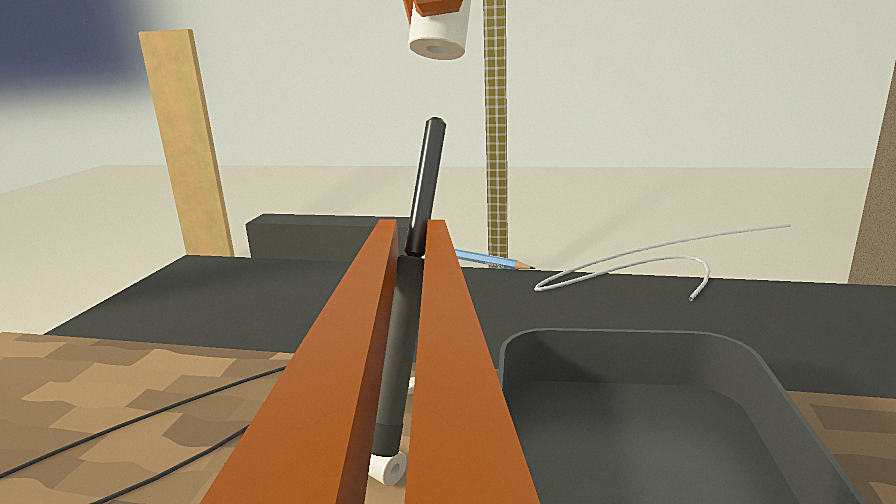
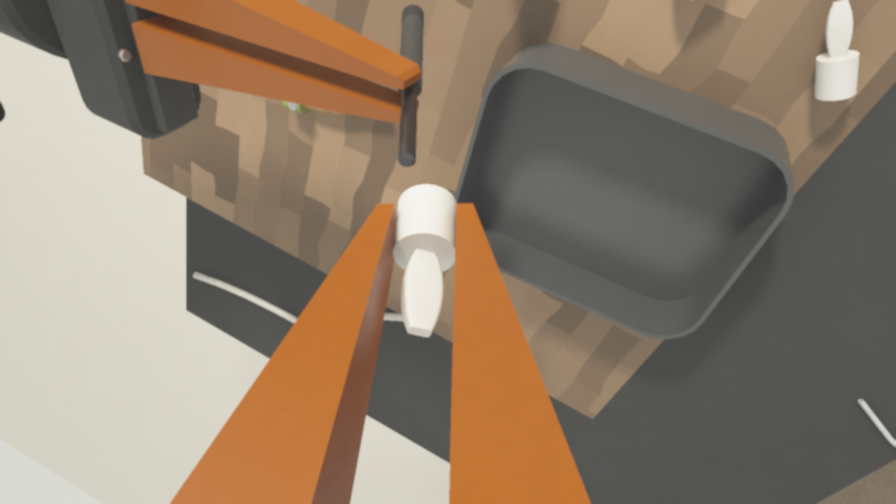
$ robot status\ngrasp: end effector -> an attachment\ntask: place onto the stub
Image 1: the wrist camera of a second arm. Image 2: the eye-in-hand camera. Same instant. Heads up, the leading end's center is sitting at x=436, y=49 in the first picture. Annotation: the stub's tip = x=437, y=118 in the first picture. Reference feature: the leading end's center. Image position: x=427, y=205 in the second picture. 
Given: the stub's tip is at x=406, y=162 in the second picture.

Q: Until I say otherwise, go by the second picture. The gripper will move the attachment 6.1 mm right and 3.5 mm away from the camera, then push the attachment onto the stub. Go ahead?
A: No. That move goes the wrong way. Tilt the attachment's tail end 2 deg right and 2 deg away from the camera, pivoting on its leading end. Shift the attachment 6.1 mm left and 3.5 mm away from the camera. Then slide it straight on.
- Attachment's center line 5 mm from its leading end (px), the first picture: x=438, y=31
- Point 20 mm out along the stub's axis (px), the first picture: x=449, y=44
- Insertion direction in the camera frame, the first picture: [-0.16, 0.98, -0.07]
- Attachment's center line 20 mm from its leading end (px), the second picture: x=424, y=263
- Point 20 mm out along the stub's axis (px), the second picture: x=404, y=212
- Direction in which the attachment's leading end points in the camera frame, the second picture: [0.02, -0.74, 0.67]
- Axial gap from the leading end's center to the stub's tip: 20.6 mm
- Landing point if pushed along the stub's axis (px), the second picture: x=427, y=154
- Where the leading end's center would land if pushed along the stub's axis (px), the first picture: x=424, y=123
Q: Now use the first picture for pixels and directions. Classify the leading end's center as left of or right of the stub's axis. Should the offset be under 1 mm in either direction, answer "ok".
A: Left
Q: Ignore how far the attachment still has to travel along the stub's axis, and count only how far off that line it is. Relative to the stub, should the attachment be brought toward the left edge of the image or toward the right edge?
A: It should be brought toward the right edge.
